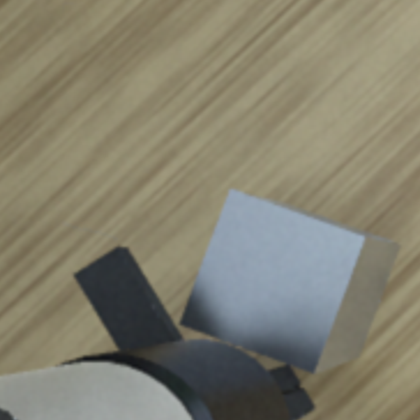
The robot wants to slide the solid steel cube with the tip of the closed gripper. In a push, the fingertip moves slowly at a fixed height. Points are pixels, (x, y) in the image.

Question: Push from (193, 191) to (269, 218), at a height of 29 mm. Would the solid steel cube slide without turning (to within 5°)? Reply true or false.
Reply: false
